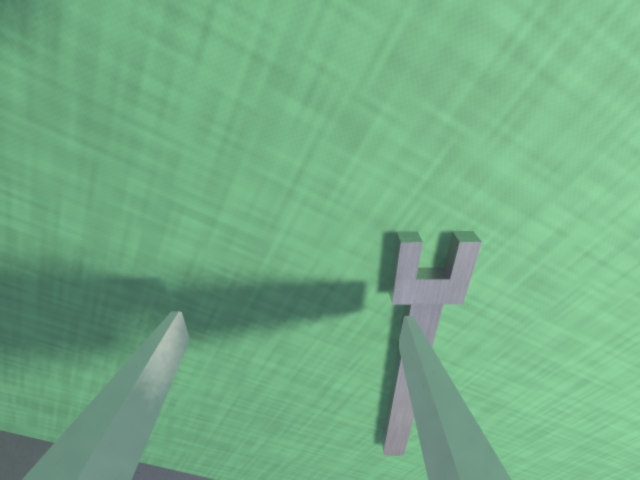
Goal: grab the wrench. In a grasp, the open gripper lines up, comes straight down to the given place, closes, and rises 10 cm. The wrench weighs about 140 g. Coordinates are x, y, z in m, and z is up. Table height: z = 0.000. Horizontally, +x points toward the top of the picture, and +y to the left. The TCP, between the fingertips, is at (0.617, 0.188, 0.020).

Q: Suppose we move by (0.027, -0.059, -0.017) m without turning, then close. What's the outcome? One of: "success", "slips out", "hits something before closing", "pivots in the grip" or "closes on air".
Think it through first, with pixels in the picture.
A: Open fingertips: (341, 240) and (557, 245)
Their height above the table: 0.002 m
Way in: clear.
The fingers overlap it by 0.005 m from their tips.
Width at the pads: 0.028 m
Once gripped, the pads press on it head-on.
Weight: about 140 g
Center of mass: (411, 361), 0.067 m horizontally from the middle of where it's gripped
The pads can hold that.
Answer: success
